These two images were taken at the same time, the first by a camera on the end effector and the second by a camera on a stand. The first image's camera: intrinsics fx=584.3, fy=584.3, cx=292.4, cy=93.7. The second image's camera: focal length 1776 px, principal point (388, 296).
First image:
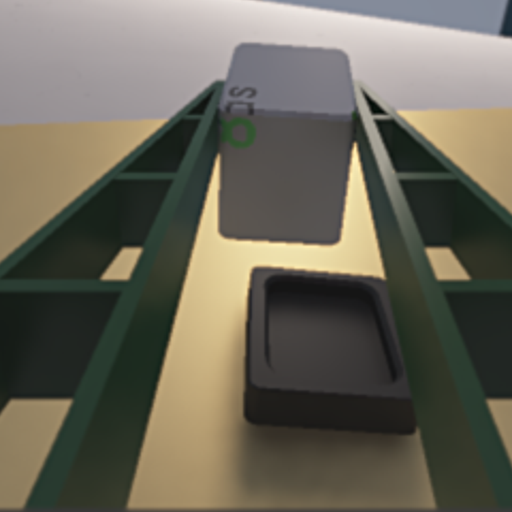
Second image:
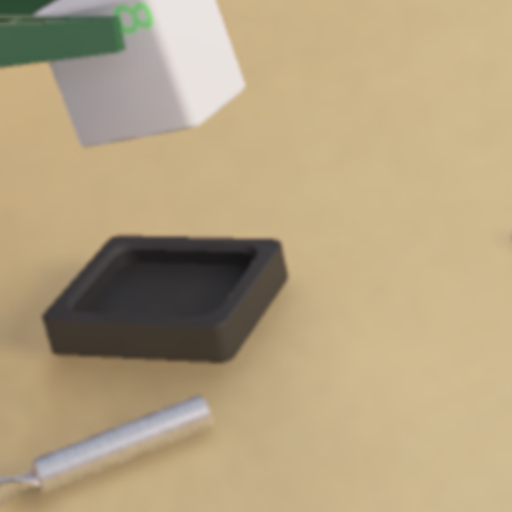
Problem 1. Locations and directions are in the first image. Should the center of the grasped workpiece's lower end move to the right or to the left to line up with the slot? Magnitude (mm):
17.1 mm right
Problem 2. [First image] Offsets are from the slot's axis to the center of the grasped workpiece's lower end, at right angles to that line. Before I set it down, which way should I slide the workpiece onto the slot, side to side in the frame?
Right
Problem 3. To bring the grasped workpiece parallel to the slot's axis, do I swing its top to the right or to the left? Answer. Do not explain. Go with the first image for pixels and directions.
right
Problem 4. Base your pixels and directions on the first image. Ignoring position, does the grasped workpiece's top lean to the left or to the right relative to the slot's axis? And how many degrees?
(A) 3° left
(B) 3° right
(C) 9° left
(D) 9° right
A
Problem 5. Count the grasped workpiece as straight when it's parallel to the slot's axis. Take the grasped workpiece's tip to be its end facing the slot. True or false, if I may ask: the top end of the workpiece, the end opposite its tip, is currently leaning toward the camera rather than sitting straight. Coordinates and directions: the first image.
True
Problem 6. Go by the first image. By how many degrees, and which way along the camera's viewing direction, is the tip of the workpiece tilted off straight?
12° away from the camera
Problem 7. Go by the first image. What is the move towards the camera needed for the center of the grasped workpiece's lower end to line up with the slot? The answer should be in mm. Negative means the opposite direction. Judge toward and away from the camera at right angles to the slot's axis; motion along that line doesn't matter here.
-2.4
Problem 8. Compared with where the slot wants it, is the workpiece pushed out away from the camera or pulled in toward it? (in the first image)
Pulled in
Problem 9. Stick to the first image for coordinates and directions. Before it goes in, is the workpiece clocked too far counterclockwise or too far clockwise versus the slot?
clockwise
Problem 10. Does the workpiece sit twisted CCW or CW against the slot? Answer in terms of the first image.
It sits twisted 3° CW.
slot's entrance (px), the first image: (327, 322)
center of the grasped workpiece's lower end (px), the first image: (281, 197)
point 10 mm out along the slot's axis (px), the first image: (334, 290)
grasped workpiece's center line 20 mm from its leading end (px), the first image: (286, 127)
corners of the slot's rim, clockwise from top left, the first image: (268, 275), (372, 284), (402, 382), (270, 372)
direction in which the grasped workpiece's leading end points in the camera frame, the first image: [-0.07, 0.88, 0.46]
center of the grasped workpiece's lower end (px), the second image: (164, 118)
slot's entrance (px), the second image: (163, 277)
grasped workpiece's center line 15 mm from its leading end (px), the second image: (142, 60)
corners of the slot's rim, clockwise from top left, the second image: (120, 244), (258, 247), (210, 314), (65, 308)
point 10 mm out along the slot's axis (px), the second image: (154, 242)
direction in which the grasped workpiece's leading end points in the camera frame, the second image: [0.30, 0.89, 0.36]
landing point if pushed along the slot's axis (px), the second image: (193, 242)
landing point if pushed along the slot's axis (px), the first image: (263, 315)
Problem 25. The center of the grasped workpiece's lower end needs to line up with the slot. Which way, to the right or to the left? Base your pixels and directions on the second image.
left
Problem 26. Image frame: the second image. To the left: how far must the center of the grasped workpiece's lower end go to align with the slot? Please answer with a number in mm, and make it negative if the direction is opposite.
+9.2
